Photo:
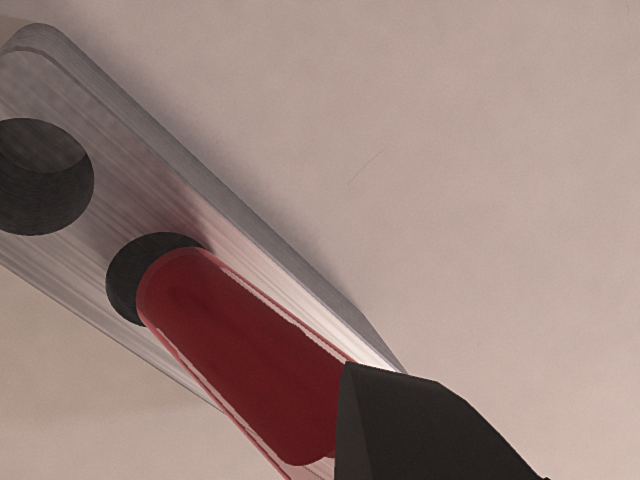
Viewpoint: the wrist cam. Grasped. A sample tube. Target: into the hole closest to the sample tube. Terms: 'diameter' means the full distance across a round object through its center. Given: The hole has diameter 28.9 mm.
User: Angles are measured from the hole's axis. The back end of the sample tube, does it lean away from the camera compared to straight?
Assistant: Yes
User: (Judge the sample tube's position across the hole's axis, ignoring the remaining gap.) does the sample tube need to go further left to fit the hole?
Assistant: yes
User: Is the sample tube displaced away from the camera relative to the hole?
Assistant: Yes
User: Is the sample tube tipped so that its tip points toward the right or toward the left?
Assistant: Its tip points toward the left.
